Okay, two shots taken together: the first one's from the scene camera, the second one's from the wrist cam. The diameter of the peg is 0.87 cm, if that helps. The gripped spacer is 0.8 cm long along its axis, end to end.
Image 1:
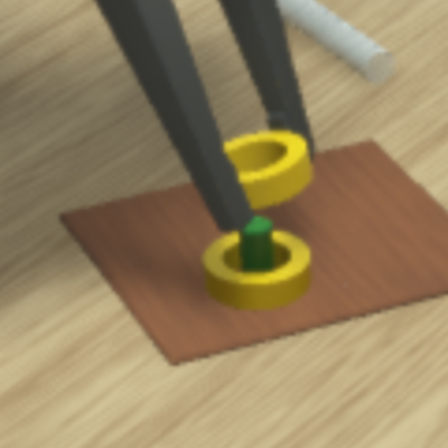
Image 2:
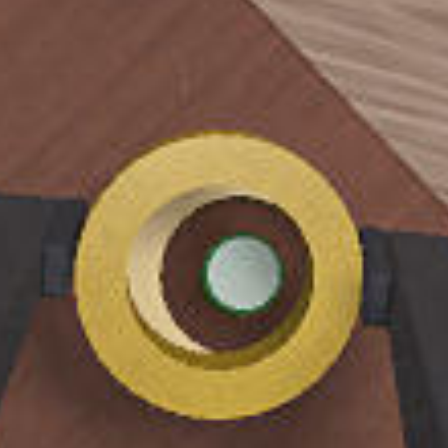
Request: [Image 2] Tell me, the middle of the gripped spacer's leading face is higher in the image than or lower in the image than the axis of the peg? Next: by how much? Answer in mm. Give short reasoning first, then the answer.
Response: Leading end at (216, 265), peg at (244, 273)
Gap along the axis ≈ 9.7 mm
Pushed straight on, it lands at (214, 268)
Its miss has a component of 4.8 px toward the top of the picture
Scale that way ≈ 9.62 px/mm
Offset = 4.8 / 9.62 = 0.5 mm
Final answer: 0.5 mm higher
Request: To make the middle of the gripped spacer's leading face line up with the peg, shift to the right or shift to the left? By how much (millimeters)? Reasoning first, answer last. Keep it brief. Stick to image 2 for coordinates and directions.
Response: Leading end at (216, 265), peg at (244, 273)
Gap along the axis ≈ 9.7 mm
Pushed straight on, it lands at (214, 268)
Its miss has a component of 29.6 px to the left
Scale that way ≈ 9.64 px/mm
Offset = 29.6 / 9.64 = 3.1 mm
Final answer: 3.1 mm right
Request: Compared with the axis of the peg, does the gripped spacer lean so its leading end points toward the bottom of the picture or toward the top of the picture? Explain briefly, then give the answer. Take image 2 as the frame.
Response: Leading end at (216, 265)
10 mm back along its center line: (221, 282)
If it were straight, that would be at (219, 261)
The difference has a component of 20.4 px toward the bottom of the picture
At about 10.84 px/mm, that's 20.4 / 10.84 = 1.9 mm
Its tail end leans asin(1.9 / 10) = 11° that way, so its leading end points toward the top of the picture
Final answer: Up
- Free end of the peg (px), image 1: (255, 224)
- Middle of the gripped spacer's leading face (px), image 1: (260, 184)
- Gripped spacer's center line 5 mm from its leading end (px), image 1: (255, 167)
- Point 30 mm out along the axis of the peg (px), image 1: (250, 118)
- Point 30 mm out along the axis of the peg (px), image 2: (258, 263)
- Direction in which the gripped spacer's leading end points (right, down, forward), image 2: [-0.13, -0.12, 0.98]
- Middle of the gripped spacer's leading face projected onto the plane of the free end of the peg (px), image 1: (261, 218)
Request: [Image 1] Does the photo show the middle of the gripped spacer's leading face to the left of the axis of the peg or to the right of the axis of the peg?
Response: Right
